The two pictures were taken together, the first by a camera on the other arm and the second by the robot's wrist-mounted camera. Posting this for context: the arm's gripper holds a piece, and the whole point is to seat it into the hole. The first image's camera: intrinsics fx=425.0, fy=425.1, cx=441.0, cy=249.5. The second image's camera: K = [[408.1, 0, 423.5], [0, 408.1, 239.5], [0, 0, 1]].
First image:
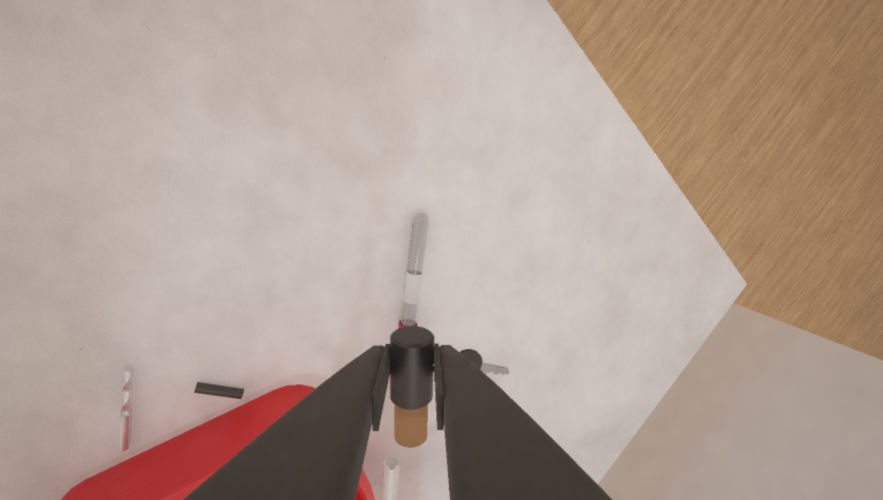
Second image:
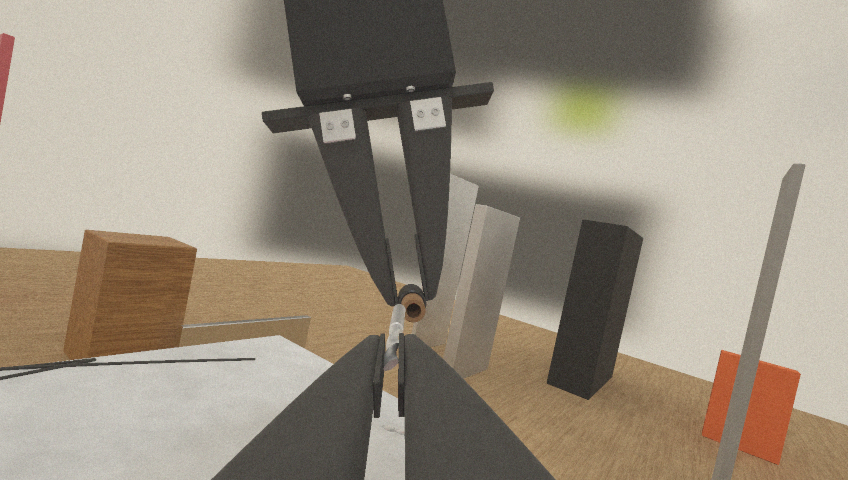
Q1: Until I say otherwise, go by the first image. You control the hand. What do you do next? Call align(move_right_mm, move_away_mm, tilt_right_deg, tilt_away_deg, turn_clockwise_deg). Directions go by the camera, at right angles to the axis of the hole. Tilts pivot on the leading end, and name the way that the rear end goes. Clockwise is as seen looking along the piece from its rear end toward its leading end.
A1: align(6.4, 2.9, 3, -5, 0)
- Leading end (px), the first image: (391, 461)
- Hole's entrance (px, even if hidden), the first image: (410, 436)
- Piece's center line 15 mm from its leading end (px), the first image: (389, 494)
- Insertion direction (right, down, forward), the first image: [0.03, -0.96, -0.27]
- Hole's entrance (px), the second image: (413, 310)
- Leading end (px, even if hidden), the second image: (399, 309)
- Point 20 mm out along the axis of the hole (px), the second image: (415, 321)
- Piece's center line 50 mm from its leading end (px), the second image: (392, 355)
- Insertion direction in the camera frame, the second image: [-0.07, -0.04, 1.00]
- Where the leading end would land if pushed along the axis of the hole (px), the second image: (399, 306)
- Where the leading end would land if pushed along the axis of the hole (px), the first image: (391, 443)

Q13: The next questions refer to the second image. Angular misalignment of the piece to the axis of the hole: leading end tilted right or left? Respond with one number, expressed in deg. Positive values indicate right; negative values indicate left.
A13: 3

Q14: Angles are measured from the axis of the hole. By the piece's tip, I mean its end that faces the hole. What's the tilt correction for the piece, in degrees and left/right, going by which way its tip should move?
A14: 3° left
